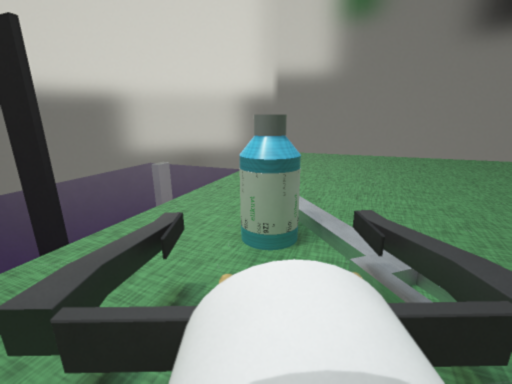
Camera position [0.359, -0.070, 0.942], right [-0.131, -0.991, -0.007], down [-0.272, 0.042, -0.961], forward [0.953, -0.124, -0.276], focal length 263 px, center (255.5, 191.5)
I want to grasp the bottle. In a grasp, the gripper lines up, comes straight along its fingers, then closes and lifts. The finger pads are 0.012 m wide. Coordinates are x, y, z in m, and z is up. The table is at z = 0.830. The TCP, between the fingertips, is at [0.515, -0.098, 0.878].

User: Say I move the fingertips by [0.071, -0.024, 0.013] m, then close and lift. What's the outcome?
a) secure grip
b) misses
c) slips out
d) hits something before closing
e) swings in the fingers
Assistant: a
